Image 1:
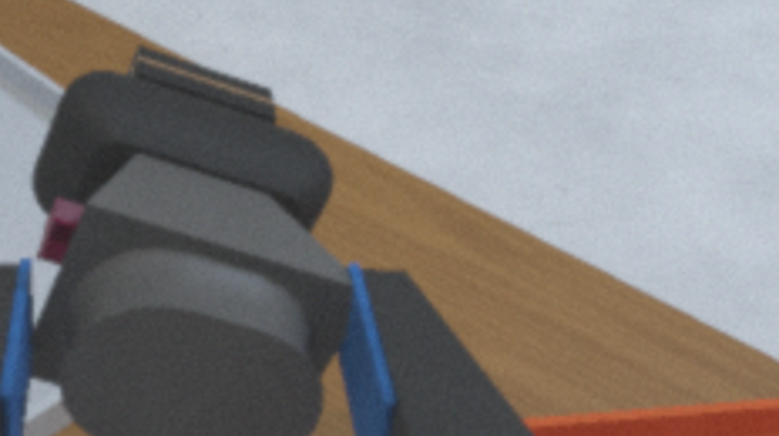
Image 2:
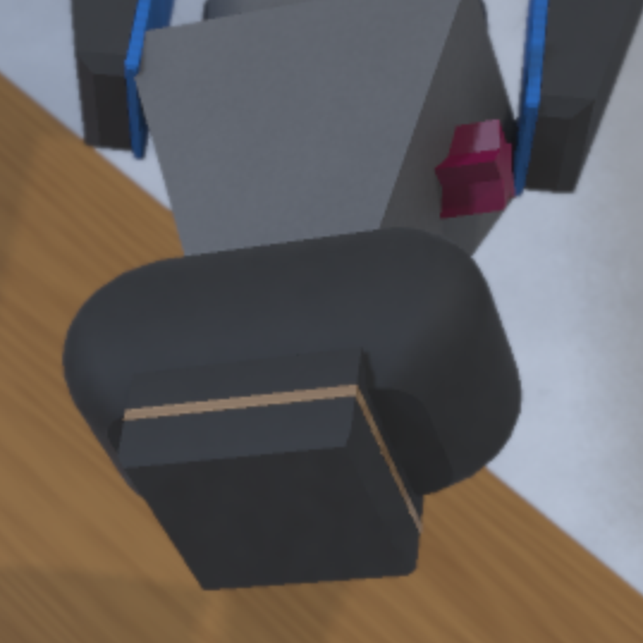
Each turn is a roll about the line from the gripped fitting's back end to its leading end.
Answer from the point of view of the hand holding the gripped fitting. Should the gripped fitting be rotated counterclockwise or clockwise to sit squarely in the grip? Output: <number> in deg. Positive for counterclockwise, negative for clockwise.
+19
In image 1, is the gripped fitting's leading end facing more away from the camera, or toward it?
away
